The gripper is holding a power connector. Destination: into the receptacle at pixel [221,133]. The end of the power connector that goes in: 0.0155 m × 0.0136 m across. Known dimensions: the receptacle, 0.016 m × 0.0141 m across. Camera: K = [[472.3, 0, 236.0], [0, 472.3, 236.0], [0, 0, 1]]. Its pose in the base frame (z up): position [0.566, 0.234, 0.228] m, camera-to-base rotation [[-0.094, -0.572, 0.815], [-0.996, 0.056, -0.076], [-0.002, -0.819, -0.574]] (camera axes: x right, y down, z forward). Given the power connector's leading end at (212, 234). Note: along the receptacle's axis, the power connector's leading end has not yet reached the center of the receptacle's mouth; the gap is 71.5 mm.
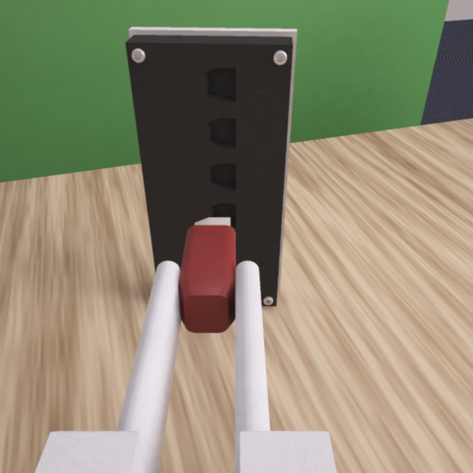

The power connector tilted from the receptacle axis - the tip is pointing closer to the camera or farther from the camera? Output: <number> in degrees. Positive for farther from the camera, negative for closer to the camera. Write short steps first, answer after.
Tip at (212, 234)
30 mm back along its center line: (209, 280)
If it were straight, that would be at (203, 284)
The difference has a component of 5.2 px closer to the camera
At about 2.24 px/mm, that's 5.2 / 2.24 = 2.3 mm
Its tail end leans asin(2.3 / 30) = 4° that way, so its tip points farther from the camera
So: 4

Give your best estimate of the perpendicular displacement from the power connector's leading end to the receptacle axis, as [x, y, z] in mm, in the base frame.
[0.4, 2.8, 11.7]

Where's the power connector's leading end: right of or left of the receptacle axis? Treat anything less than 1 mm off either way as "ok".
Right

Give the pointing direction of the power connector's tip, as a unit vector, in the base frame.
[0.99, -0.09, -0.06]

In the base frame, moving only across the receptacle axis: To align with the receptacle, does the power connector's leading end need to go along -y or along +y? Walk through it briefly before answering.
Move right ≈ -5.1 mm, along [-0.16, -0.97, -0.21]
Move farther from the camera ≈ -10.9 mm, along [0.03, 0.20, -0.98]
y: -5.1 × -0.97 + -10.9 × 0.2 = 2.8 mm
So: +y

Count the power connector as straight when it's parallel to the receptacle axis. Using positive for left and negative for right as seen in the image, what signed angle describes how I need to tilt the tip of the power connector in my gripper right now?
-3°

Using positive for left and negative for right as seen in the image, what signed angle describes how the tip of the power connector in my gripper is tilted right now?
3°

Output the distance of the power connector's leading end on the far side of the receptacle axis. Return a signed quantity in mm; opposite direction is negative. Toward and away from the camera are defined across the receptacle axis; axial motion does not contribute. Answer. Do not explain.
10.9

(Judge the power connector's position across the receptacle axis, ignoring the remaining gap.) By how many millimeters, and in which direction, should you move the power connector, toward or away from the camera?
10.9 mm toward the camera

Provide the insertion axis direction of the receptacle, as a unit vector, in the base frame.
[0.99, -0.16, 0.00]
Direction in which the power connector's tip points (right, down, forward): [0.00, -0.52, 0.85]
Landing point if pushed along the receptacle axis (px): (227, 155)
